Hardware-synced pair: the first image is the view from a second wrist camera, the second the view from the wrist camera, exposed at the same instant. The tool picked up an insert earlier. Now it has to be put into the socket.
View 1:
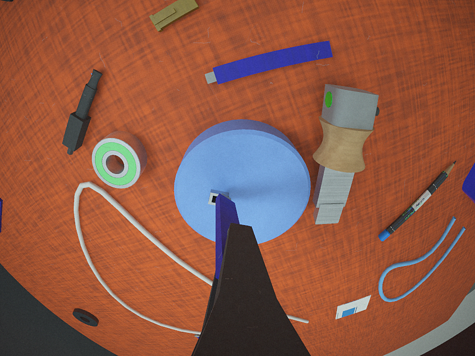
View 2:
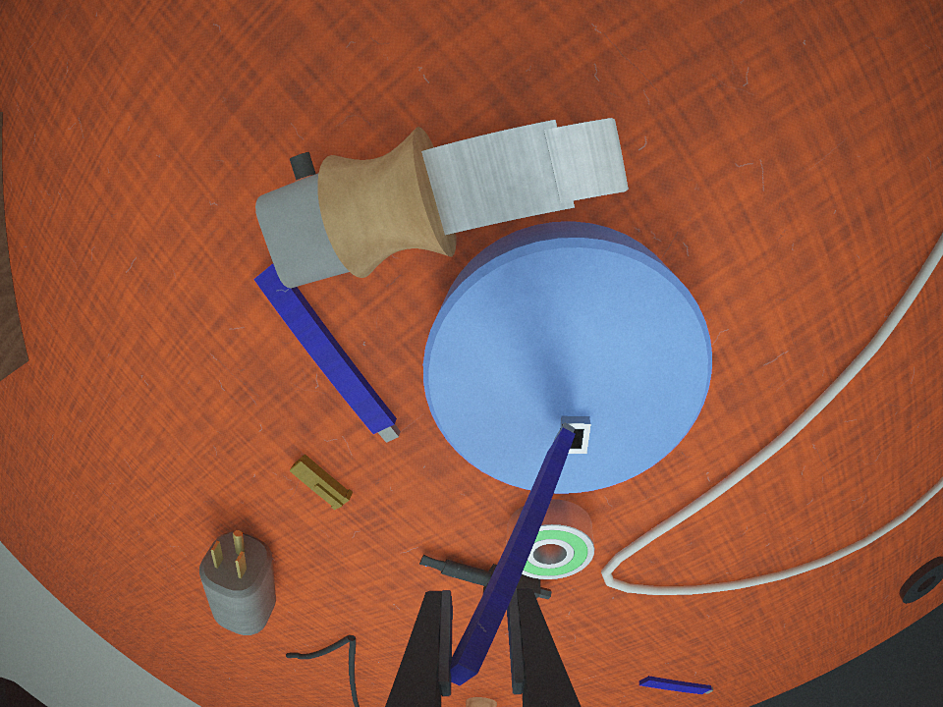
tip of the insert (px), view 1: (224, 197)
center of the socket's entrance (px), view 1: (218, 200)
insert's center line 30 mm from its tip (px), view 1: (227, 219)
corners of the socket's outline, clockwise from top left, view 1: (213, 196), (225, 198), (223, 204), (211, 201)
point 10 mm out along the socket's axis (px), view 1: (217, 211)
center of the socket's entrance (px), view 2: (574, 439)
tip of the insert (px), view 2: (565, 431)
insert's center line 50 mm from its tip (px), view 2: (503, 581)
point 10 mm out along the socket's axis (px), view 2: (577, 462)
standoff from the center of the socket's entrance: 0.8 mm
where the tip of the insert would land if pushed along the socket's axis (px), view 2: (565, 429)
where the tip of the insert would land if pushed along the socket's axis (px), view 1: (224, 196)
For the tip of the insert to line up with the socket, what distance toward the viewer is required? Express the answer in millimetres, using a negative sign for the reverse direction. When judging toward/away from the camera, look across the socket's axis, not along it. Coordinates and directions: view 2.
-3.4
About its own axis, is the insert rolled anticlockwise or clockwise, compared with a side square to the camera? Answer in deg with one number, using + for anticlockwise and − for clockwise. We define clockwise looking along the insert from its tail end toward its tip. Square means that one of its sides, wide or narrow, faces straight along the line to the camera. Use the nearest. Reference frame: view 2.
-10
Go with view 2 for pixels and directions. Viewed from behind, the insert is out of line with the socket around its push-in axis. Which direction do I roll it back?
Counterclockwise
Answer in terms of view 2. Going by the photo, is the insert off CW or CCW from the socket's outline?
It's off 21° CW.
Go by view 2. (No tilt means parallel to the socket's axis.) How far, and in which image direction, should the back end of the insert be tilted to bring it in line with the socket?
16° to the right
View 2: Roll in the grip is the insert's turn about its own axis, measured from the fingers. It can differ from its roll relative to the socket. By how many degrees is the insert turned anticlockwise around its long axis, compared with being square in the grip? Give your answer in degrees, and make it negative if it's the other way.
-21
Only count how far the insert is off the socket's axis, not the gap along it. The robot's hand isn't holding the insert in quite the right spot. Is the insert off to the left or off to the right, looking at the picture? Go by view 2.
It's off to the left.
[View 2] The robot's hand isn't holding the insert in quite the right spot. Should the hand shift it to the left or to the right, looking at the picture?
It should shift it to the right.
